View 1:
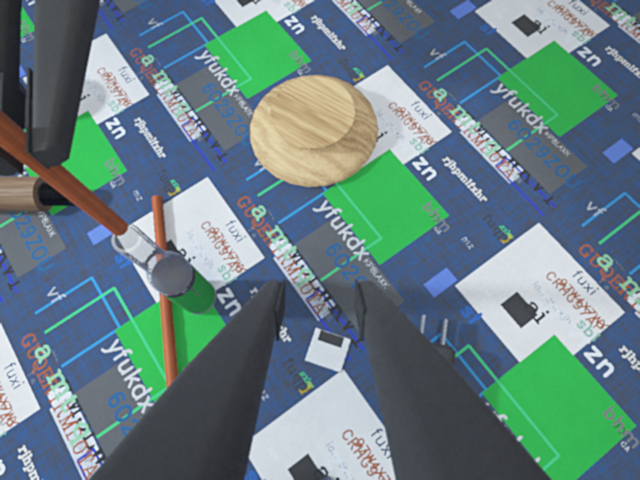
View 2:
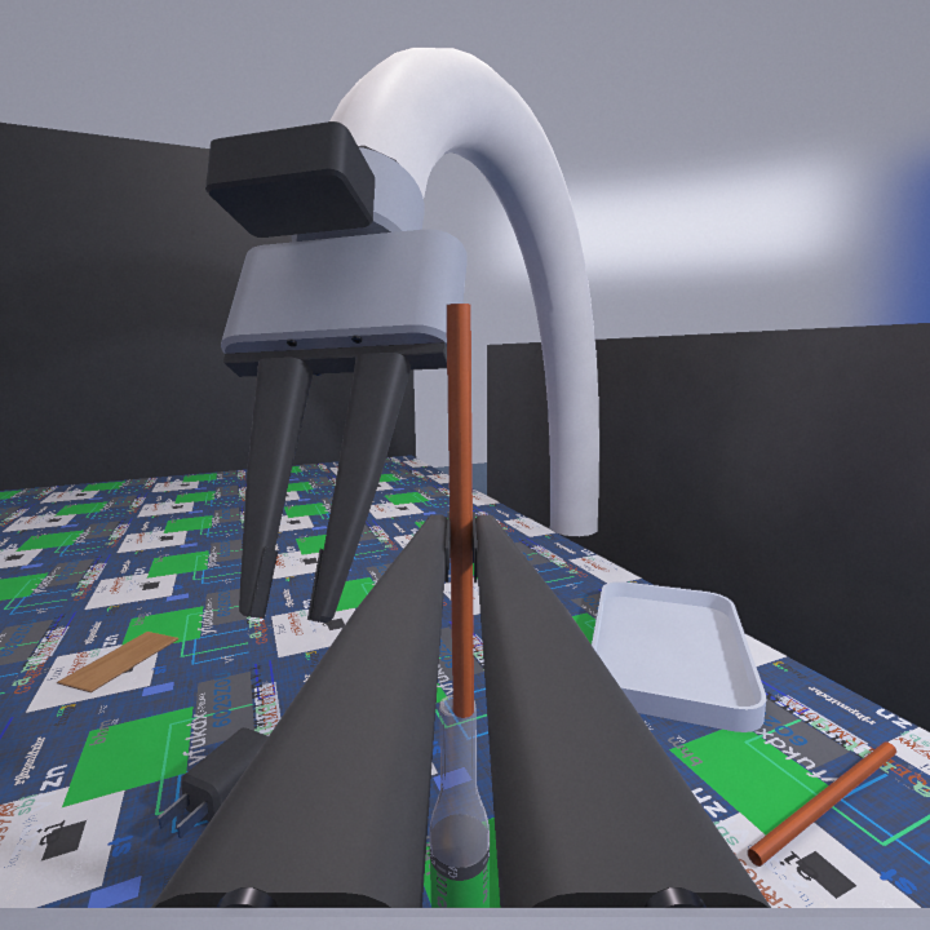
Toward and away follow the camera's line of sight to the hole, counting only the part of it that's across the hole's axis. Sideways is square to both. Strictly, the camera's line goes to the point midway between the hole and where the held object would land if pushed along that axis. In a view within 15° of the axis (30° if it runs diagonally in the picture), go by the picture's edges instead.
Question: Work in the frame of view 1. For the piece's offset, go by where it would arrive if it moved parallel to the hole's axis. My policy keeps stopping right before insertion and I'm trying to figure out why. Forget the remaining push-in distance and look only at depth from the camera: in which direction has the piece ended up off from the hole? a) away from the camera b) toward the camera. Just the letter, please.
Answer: a
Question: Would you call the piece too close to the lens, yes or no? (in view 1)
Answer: No
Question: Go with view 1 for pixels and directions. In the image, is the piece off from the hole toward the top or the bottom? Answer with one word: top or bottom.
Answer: top
